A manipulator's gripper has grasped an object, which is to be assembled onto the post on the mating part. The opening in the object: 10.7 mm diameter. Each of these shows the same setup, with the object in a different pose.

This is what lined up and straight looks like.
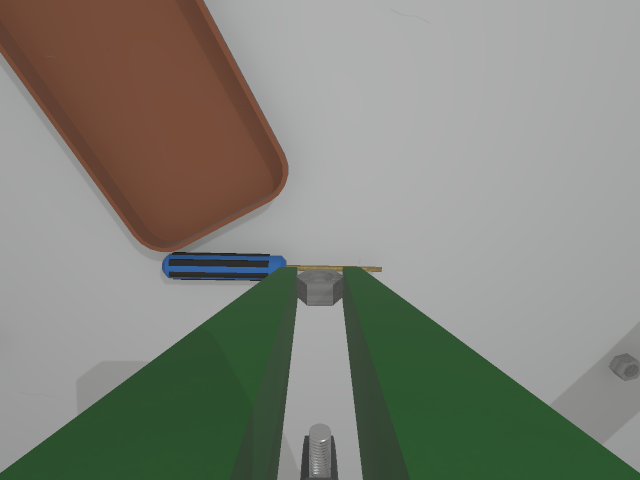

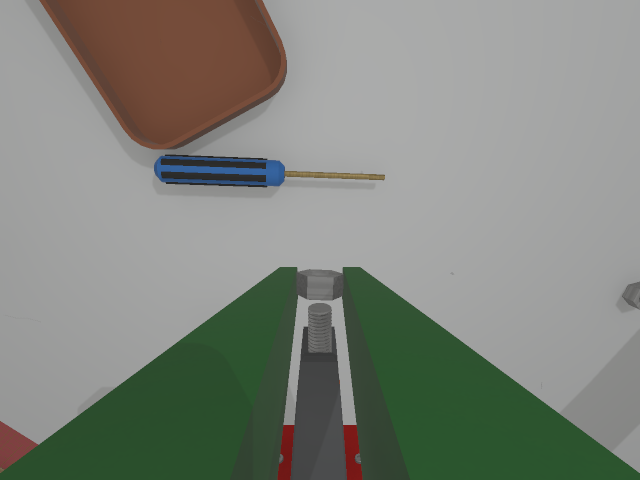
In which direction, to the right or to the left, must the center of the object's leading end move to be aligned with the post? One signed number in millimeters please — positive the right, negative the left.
0
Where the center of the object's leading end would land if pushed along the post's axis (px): [319, 314]
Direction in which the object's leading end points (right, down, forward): [-0.04, 1.00, 0.07]

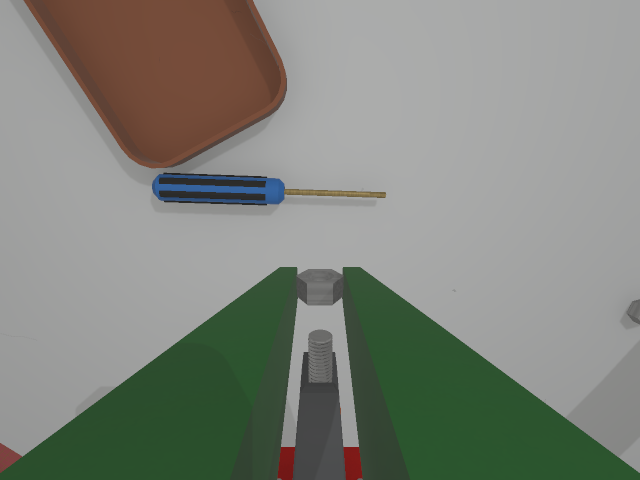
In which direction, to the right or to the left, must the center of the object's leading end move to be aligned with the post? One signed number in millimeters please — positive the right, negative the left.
0
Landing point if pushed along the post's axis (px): [319, 335]
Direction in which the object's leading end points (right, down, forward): [0.00, 0.97, 0.24]

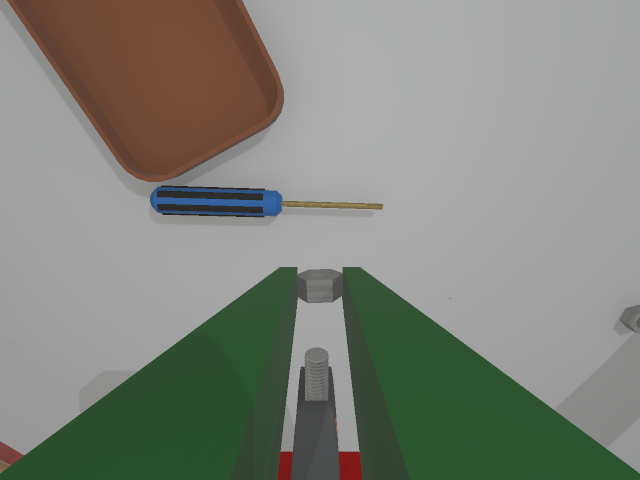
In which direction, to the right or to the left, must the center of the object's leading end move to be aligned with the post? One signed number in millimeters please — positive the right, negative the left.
-2
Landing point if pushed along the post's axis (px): [320, 354]
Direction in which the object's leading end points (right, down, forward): [0.04, 0.99, 0.16]

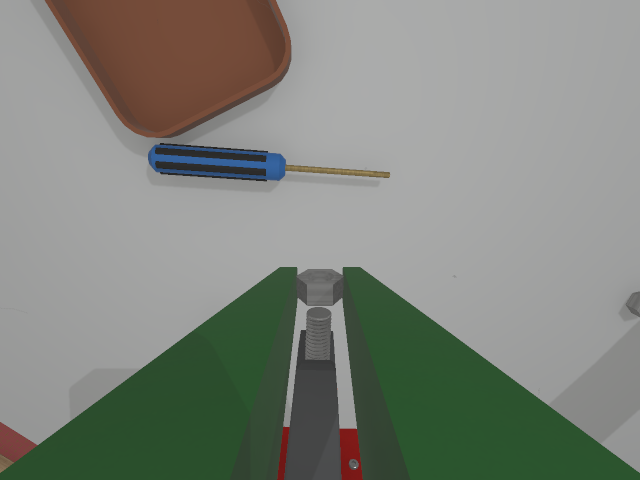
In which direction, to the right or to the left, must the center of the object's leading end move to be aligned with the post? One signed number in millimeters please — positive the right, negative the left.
0
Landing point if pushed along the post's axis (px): [319, 310]
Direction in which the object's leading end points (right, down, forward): [0.00, 0.96, 0.27]

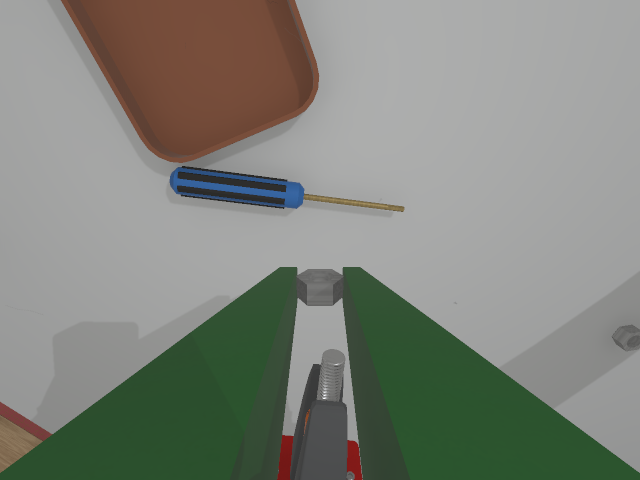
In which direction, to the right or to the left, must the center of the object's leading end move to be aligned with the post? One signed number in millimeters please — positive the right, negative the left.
9
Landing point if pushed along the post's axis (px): [313, 354]
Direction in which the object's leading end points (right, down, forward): [0.00, 0.96, 0.27]

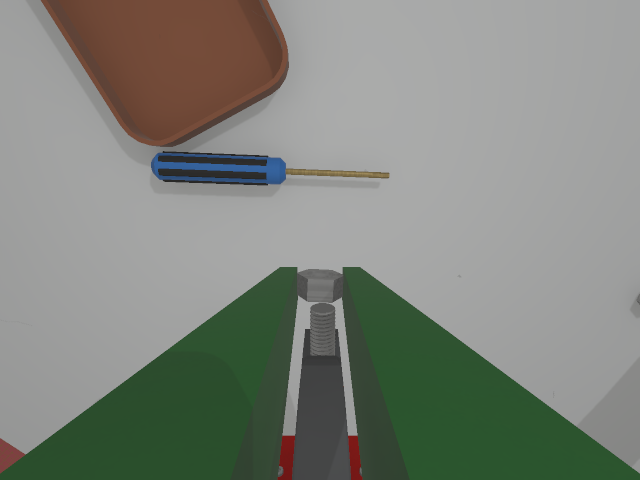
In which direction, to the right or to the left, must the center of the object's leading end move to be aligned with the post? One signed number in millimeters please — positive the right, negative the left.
1
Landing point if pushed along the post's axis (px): [319, 306]
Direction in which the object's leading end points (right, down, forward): [-0.05, 0.99, 0.14]
